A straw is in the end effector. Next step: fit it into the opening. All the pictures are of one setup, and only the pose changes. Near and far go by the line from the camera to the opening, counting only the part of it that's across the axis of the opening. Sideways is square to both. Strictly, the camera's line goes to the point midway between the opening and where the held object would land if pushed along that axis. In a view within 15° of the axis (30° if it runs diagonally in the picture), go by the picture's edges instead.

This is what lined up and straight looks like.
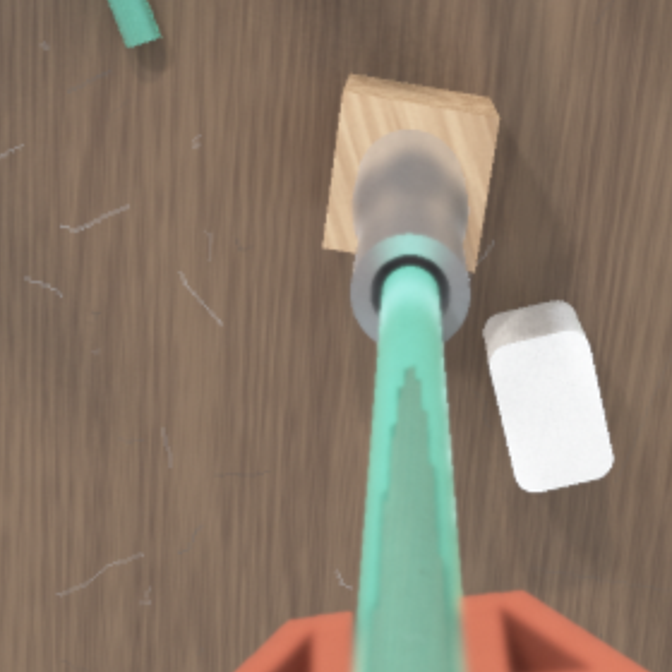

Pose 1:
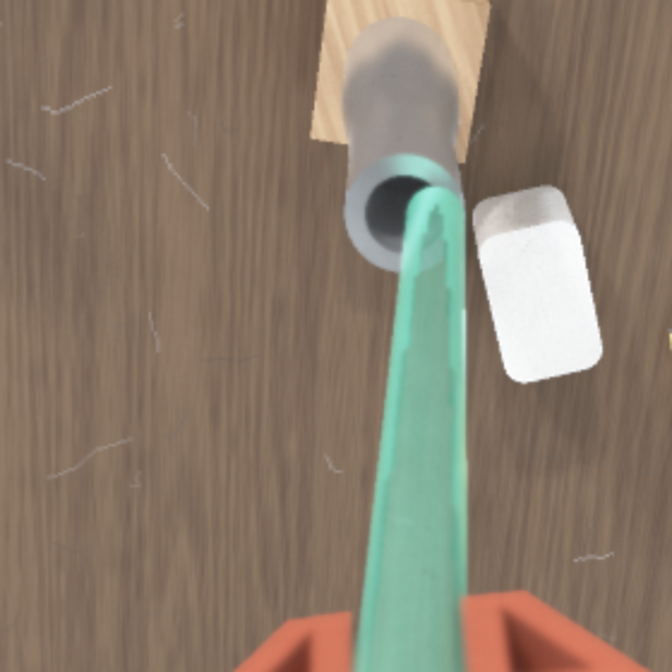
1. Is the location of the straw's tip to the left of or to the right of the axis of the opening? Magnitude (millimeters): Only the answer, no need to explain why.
right, 3.7 mm
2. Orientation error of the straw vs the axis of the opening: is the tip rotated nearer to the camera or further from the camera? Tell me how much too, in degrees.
further, 0.4°
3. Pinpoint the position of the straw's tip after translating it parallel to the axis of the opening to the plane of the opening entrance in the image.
(435, 208)

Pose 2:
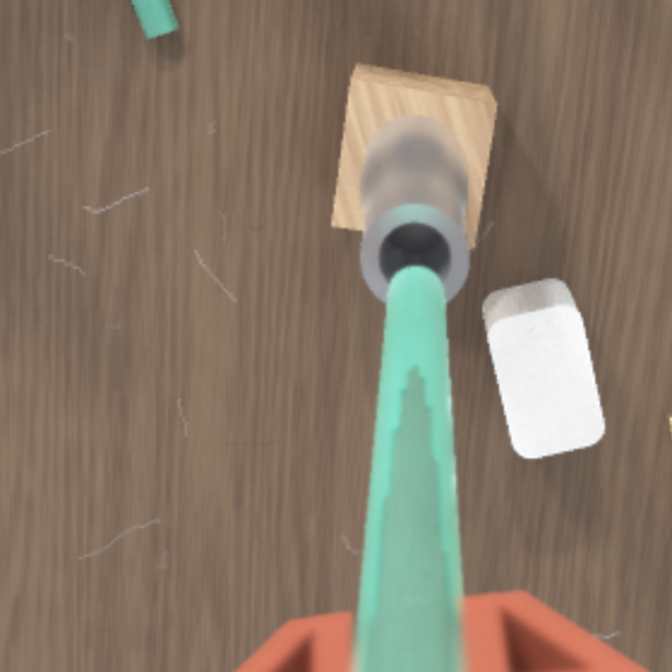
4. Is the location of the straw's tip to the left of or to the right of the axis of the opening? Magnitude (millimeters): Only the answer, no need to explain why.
right, 0.1 mm
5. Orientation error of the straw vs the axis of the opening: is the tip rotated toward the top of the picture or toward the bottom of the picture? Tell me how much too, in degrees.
0.0°
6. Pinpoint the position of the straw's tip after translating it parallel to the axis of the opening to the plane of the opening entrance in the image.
(415, 261)

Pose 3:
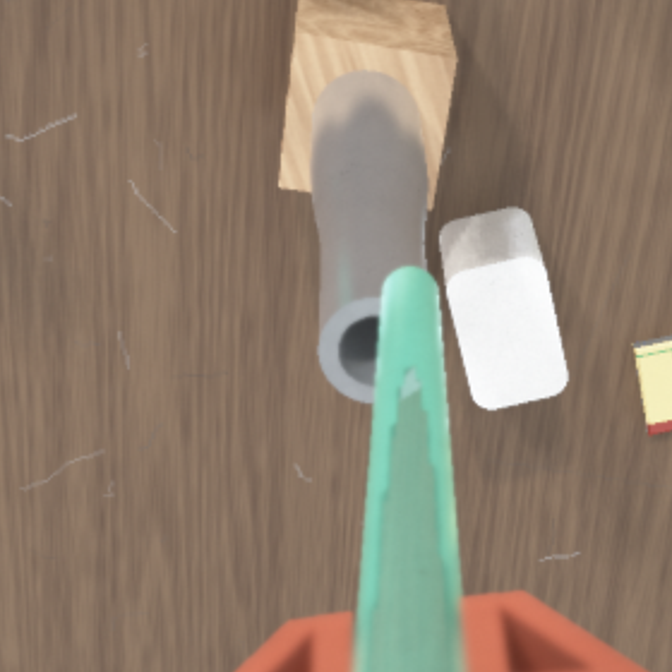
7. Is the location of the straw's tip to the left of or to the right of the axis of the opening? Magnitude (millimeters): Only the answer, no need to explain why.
right, 4.6 mm
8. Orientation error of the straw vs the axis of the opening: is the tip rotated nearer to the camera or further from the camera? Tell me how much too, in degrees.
further, 11.2°
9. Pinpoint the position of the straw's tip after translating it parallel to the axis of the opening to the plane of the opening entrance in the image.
(410, 291)

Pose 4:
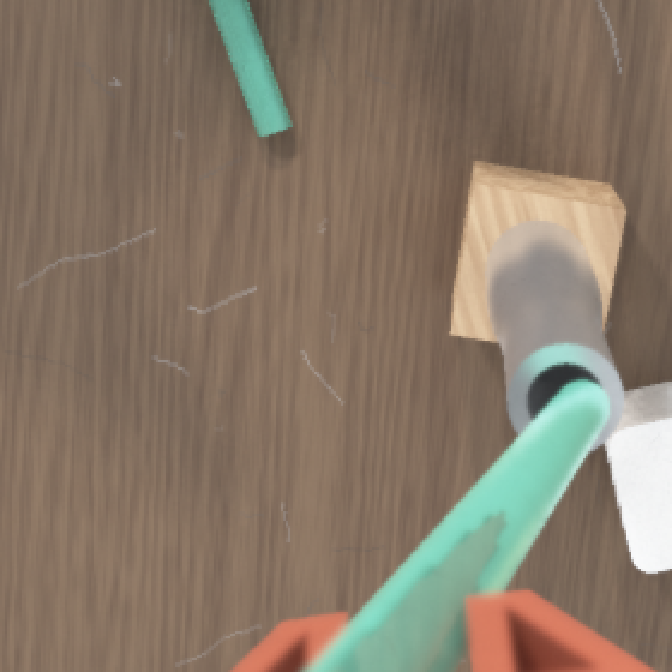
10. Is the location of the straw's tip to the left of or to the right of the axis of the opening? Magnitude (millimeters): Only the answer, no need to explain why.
right, 2.1 mm
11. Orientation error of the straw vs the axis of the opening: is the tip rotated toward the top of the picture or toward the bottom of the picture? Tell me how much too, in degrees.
down, 6.6°
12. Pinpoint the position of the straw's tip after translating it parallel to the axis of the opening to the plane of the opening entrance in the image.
(581, 405)

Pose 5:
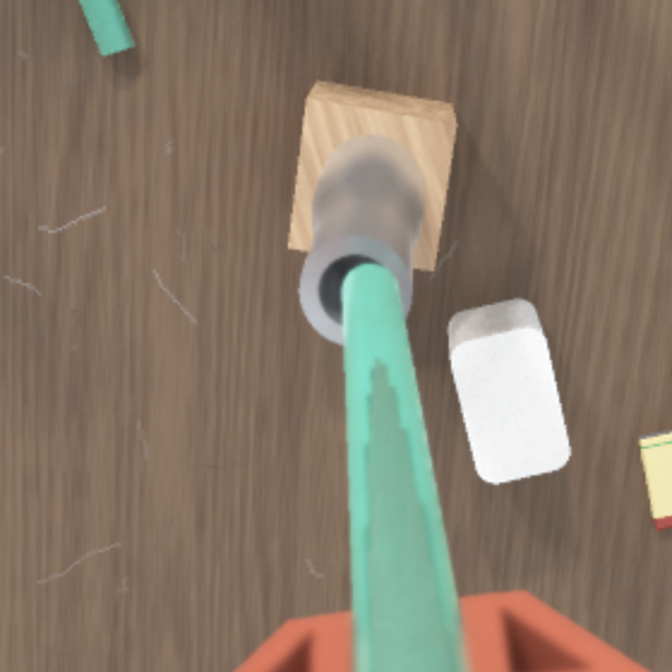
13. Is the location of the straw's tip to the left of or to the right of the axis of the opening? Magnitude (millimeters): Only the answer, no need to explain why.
right, 2.4 mm
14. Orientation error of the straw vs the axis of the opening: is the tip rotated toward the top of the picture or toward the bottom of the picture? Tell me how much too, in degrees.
up, 0.3°
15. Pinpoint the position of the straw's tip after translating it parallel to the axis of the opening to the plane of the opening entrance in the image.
(372, 270)

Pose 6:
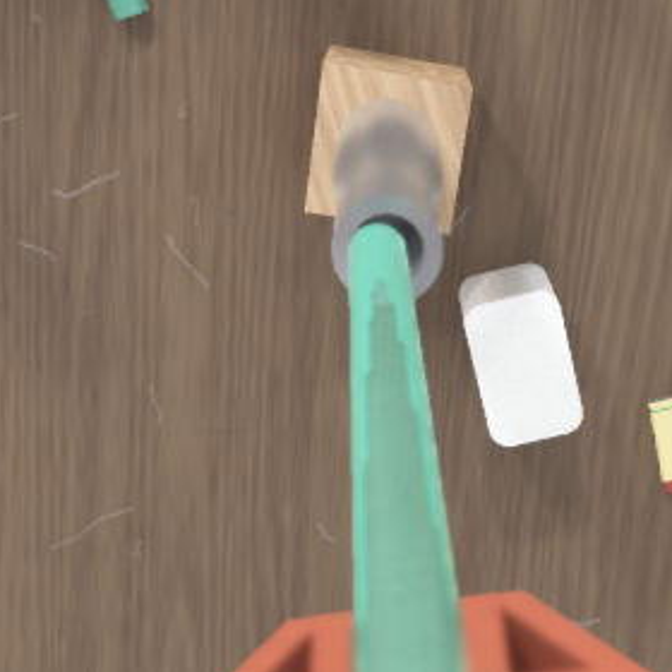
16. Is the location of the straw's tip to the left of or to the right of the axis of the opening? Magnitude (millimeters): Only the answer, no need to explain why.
left, 1.0 mm
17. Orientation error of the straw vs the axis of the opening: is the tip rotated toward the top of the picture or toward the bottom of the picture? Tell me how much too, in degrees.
up, 2.1°
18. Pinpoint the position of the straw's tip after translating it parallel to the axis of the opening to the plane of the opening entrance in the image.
(378, 225)

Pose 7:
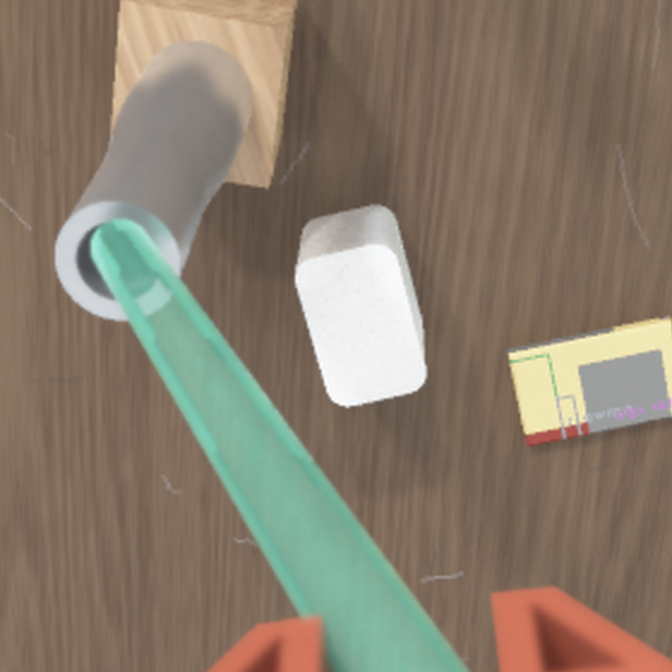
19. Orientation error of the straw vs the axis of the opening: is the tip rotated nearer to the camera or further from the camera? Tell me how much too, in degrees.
further, 10.5°
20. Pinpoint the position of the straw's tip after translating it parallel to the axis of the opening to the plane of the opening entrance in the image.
(125, 238)
